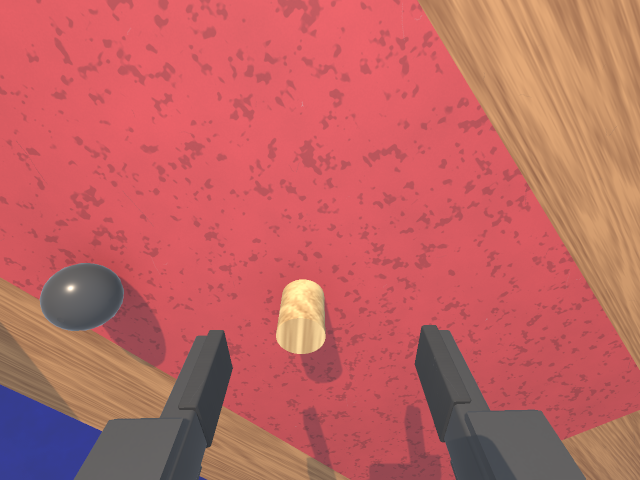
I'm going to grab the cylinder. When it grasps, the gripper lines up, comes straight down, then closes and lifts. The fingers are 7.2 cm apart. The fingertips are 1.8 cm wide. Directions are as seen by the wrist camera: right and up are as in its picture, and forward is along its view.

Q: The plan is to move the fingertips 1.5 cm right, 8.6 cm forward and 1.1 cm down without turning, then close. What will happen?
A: A finger hits the cylinder on the way in.

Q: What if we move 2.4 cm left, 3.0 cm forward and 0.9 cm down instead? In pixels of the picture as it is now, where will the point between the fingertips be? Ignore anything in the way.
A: [272, 343]

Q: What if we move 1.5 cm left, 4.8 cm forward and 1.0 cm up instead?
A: [293, 297]

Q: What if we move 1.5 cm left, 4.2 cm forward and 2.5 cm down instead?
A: [293, 367]

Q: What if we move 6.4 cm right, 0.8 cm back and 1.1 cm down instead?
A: [504, 386]

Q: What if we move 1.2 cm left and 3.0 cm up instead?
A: [290, 269]

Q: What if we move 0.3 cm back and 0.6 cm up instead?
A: [322, 334]
